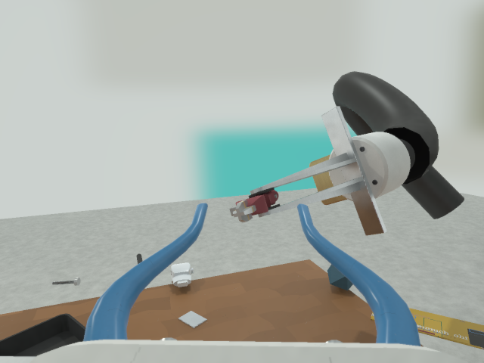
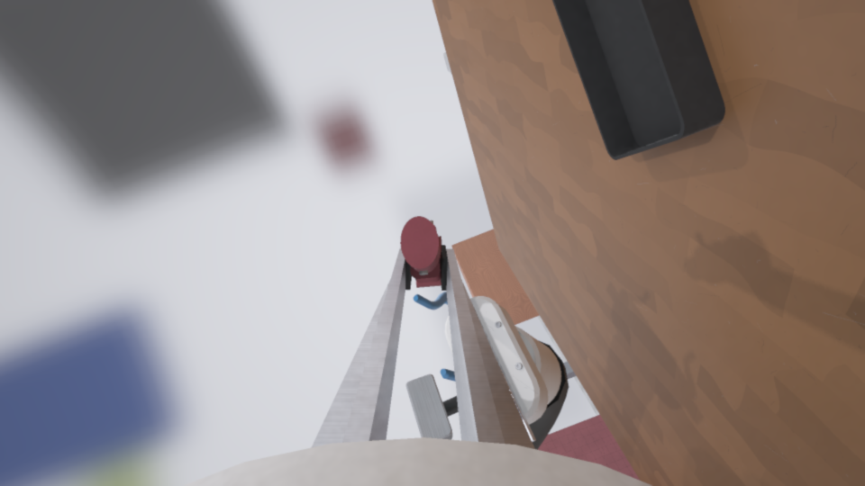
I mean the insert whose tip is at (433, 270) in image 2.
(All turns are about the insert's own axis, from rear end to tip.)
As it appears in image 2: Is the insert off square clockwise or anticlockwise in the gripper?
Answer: Anticlockwise
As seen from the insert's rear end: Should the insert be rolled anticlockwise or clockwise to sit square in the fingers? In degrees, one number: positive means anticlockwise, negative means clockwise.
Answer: -5
